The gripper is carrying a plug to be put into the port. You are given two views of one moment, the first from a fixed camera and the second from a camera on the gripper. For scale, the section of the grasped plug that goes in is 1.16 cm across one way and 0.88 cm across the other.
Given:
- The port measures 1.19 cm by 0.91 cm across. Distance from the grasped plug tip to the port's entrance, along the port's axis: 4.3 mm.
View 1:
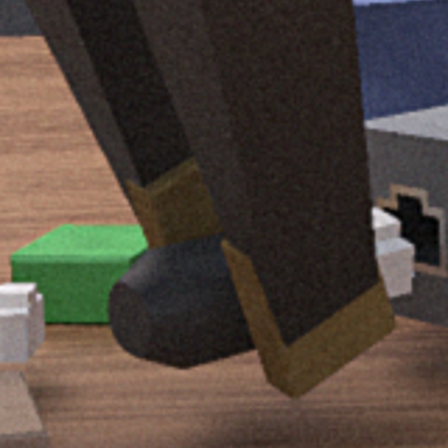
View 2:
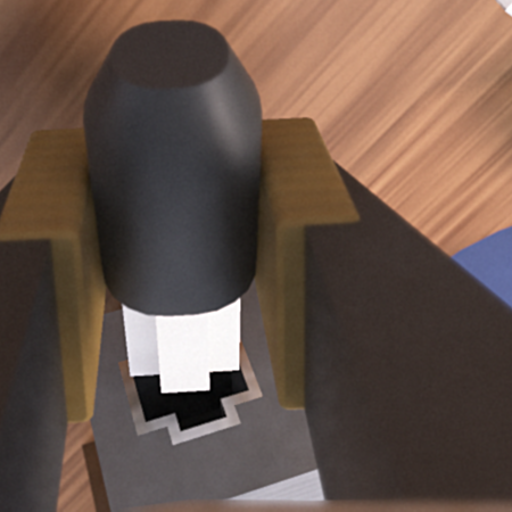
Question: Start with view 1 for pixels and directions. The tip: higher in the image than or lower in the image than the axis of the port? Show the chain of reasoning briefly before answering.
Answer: Tip at [387, 252], port at [411, 236]
Gap along the axis ≈ 4.3 mm
Pushed straight in, it lands at [412, 246]
Its miss has a component of 10.0 px toward the bottom of the picture
Scale that way ≈ 7.51 px/mm
Offset = 10.0 / 7.51 = 1.3 mm
=> lower

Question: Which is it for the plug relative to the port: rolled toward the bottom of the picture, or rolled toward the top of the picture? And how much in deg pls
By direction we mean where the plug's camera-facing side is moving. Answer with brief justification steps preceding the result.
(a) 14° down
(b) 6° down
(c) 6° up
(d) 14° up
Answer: Across its tip, its midline runs from [385, 282] to [389, 222]
Matched to the port, that would run from [390, 284] to [384, 220]
So it's rolled about 14° toward the bottom of the picture
=> a

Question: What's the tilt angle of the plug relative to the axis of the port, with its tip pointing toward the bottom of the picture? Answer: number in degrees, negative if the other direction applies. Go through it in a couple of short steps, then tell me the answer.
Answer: Tip at [387, 252]
30 mm back along its center line: [201, 300]
If it were straight, that would be at [206, 293]
The difference has a component of 5.5 px toward the bottom of the picture
At about 7.94 px/mm, that's 5.5 / 7.94 = 0.7 mm
Its rear end leans asin(0.7 / 30) = 1° that way, so its tip points toward the top of the picture
=> -1

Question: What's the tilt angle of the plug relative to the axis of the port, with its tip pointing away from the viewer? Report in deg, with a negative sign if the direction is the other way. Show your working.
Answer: If it were straight, the plug would be seen about 52° from end-on
It's seen about 55° from end-on
Its rear end leans 55 - 52 = 3° away from the viewer, so its tip points toward the viewer
=> -3
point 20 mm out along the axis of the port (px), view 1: [294, 263]
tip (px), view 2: [183, 347]
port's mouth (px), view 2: [189, 379]
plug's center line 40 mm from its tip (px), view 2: [170, 62]
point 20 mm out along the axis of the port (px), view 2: [177, 271]
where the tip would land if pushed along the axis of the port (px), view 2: [185, 368]

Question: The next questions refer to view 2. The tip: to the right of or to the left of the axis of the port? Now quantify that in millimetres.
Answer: left, 0.2 mm

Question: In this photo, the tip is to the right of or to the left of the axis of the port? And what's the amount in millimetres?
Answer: left, 0.2 mm
